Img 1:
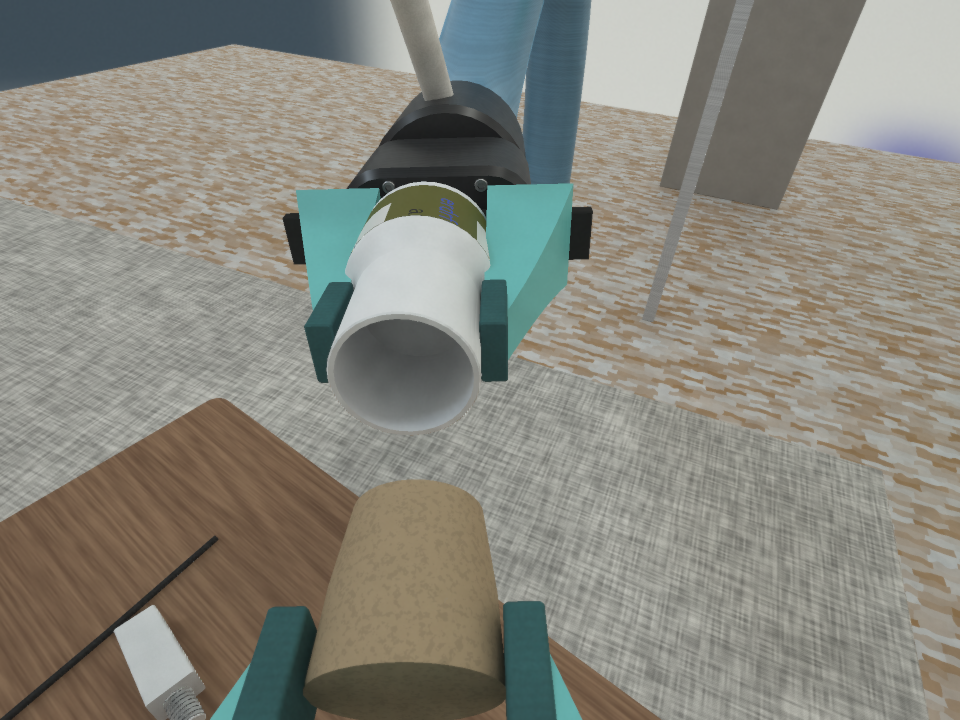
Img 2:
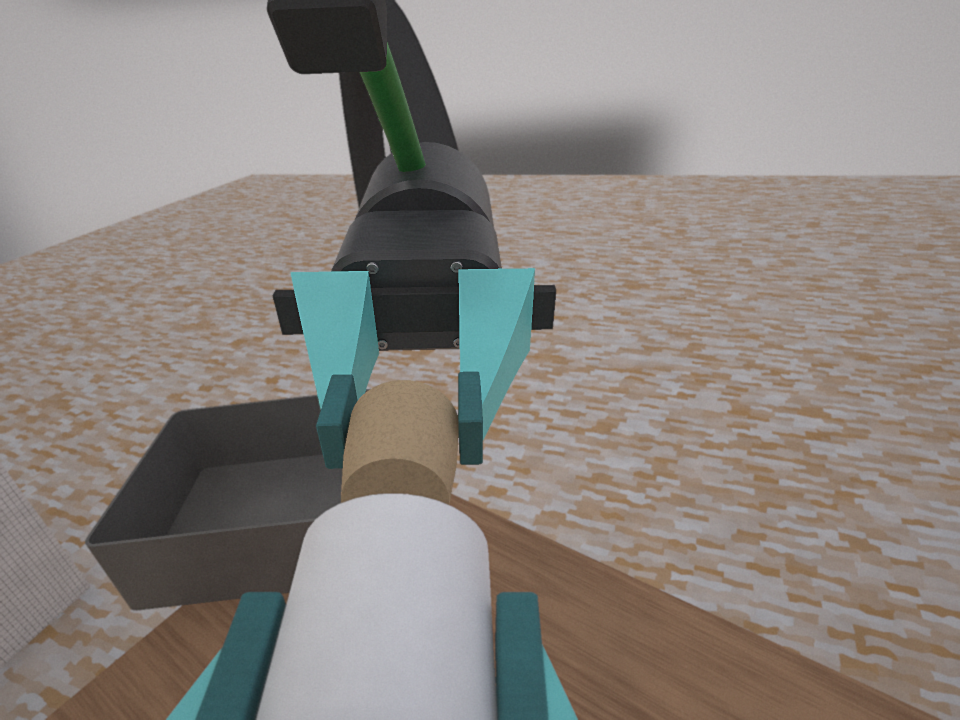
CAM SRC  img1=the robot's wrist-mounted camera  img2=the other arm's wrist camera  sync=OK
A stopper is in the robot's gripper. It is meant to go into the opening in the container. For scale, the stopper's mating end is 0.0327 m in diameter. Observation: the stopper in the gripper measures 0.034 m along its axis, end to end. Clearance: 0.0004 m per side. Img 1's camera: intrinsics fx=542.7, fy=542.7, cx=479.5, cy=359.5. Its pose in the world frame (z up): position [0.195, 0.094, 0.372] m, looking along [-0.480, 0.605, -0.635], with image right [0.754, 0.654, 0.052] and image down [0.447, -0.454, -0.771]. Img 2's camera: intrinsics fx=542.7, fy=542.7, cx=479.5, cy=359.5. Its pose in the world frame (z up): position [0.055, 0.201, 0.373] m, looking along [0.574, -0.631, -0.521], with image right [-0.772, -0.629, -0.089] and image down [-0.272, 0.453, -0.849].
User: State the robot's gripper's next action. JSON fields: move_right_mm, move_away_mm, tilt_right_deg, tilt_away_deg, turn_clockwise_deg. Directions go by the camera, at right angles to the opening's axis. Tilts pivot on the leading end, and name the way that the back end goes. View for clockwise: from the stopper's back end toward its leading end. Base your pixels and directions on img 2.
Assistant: {"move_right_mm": 1.6, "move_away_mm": -17.5, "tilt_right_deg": -1, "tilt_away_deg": -9, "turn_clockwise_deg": 0}
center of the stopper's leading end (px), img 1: (418, 516)
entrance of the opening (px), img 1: (404, 379)
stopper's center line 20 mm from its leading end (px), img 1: (412, 610)
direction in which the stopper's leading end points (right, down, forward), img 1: [-0.02, -0.69, 0.72]
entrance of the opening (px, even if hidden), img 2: (397, 552)
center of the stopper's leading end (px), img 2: (395, 501)
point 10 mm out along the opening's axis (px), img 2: (401, 512)
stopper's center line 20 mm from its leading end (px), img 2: (401, 455)
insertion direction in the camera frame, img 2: [0.04, 0.59, -0.81]
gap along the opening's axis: 27.1 mm
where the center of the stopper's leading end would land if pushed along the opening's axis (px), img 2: (384, 599)
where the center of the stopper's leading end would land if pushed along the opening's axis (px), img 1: (428, 431)
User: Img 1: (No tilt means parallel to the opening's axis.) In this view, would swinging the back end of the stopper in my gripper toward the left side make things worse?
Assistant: No
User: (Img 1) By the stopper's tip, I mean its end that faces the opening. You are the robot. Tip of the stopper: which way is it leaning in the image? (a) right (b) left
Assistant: b
